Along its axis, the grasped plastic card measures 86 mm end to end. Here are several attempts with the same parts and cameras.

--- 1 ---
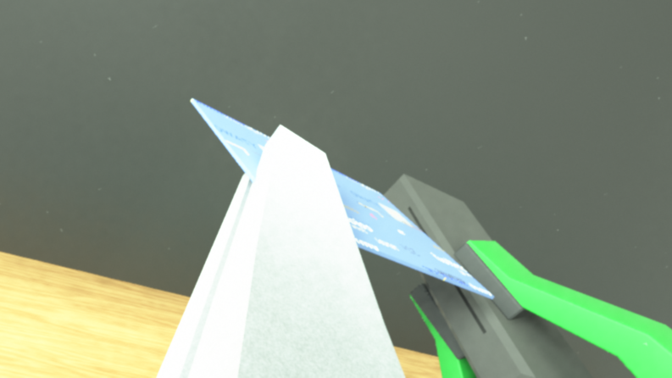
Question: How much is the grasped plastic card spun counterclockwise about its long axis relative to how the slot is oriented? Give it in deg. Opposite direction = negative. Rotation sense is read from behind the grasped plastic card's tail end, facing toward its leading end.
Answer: +13
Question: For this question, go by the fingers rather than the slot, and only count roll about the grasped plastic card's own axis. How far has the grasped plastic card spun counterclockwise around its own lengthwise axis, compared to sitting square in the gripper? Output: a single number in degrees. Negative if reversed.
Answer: +10
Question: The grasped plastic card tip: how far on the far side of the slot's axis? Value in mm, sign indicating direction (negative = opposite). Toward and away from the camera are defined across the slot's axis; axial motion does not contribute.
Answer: -4
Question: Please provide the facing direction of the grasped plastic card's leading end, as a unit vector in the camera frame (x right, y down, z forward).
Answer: [0.73, 0.37, 0.58]

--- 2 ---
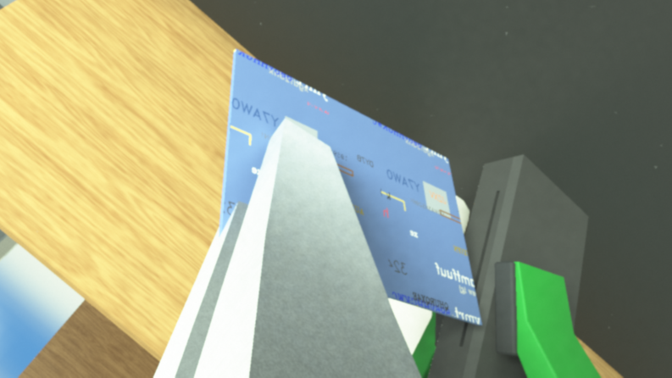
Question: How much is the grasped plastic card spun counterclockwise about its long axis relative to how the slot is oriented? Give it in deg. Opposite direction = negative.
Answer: +14
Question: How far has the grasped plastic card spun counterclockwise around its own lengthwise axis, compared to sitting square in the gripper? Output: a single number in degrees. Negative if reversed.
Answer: -26
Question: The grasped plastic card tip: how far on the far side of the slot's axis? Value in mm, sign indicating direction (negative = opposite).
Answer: +2
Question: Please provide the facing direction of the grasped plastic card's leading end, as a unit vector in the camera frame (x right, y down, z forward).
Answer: [0.81, 0.36, 0.46]

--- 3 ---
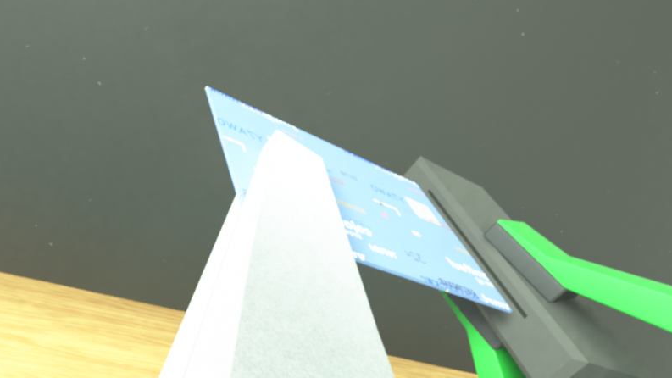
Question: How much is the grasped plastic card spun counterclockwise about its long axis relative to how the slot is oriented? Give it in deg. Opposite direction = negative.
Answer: 0
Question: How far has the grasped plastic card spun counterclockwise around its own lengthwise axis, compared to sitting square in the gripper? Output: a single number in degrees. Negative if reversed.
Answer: 0
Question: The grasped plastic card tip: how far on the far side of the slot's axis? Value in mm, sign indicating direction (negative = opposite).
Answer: 0
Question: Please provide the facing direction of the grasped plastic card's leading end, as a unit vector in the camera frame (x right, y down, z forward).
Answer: [0.81, 0.36, 0.46]

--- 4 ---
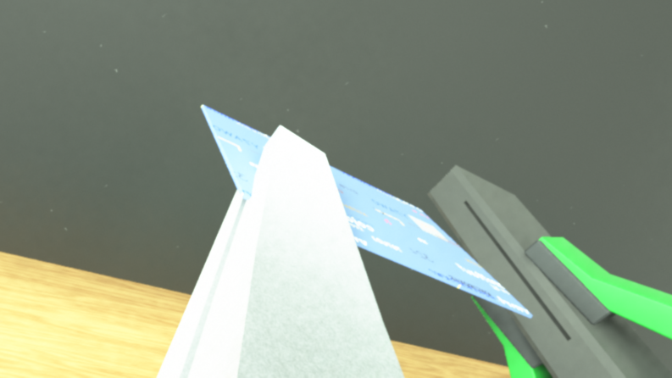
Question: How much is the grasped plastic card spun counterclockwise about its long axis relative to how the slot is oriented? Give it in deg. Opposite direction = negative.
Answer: +13
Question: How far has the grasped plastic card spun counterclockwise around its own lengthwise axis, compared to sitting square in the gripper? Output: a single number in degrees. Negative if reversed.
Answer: +11
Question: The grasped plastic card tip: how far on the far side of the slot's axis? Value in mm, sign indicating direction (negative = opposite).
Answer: +2
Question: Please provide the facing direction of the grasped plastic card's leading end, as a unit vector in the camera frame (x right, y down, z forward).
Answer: [0.84, 0.40, 0.37]

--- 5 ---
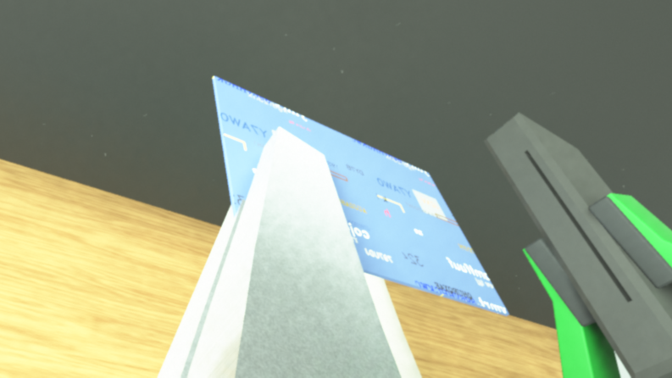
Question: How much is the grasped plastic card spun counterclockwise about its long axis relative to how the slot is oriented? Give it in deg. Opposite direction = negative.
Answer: +4
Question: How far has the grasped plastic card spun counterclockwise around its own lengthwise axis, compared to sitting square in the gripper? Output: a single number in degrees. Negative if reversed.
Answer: -7
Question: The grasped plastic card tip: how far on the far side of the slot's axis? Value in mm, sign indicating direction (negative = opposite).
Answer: +16
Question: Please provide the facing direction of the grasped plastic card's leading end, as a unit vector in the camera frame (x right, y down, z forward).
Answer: [0.83, 0.34, 0.45]

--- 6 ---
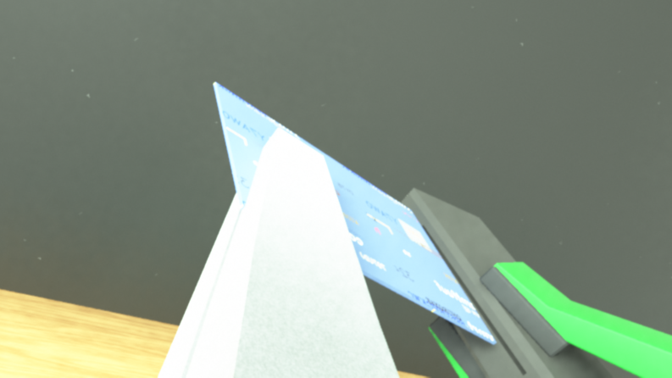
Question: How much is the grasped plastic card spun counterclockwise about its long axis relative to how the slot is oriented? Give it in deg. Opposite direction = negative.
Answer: 0
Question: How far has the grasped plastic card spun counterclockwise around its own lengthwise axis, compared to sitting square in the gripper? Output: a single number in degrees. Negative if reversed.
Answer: 0
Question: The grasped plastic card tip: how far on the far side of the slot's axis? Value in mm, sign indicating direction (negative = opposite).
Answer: +7
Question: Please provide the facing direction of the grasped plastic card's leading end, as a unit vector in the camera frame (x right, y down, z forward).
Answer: [0.76, 0.48, 0.44]

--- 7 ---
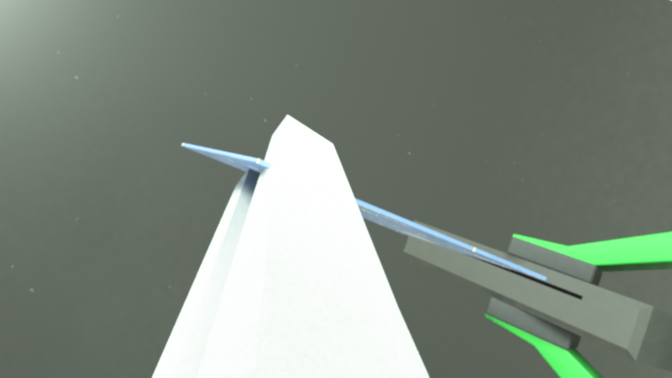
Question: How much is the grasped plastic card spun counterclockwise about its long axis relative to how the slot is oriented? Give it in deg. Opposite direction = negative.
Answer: +3
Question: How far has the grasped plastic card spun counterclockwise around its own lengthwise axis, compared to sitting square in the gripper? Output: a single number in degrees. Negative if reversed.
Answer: +31
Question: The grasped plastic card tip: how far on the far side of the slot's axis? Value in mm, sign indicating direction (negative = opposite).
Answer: -8
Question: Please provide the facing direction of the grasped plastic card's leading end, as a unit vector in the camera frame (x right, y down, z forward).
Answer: [0.85, 0.37, 0.38]

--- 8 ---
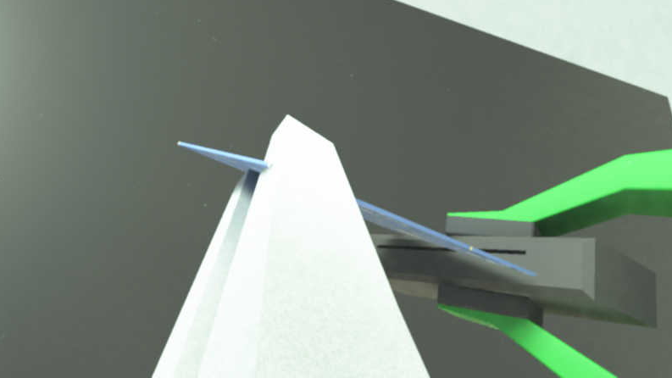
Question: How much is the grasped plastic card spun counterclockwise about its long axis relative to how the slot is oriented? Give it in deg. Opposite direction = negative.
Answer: -14
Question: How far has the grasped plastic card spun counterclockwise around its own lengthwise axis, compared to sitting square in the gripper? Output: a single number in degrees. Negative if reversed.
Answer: +32
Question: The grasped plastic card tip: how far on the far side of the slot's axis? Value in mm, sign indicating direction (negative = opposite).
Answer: -6
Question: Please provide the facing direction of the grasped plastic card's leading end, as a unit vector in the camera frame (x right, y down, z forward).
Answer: [0.82, 0.36, 0.44]
